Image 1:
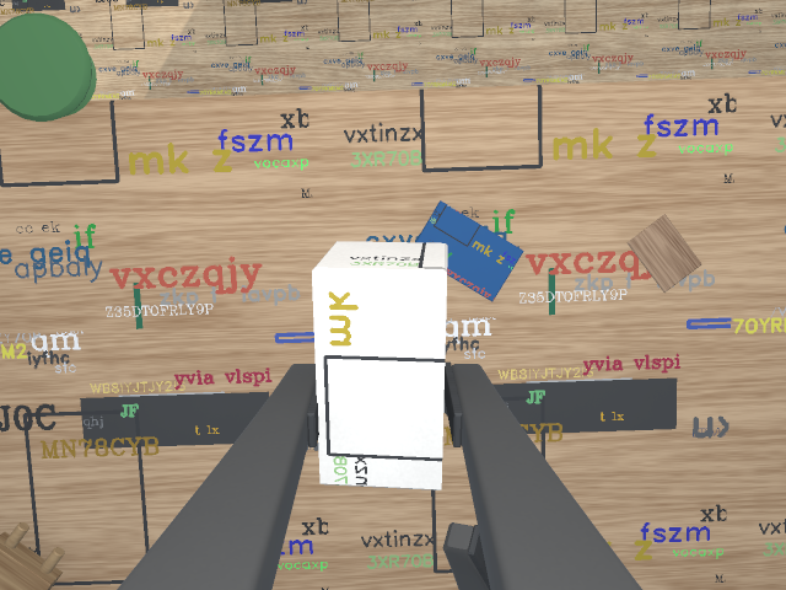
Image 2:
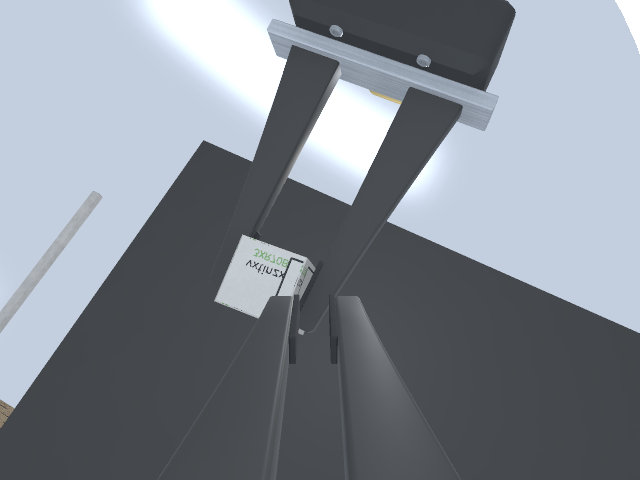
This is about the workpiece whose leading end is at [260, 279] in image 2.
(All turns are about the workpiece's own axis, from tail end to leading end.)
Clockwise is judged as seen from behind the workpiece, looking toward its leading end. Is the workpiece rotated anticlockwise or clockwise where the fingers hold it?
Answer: clockwise
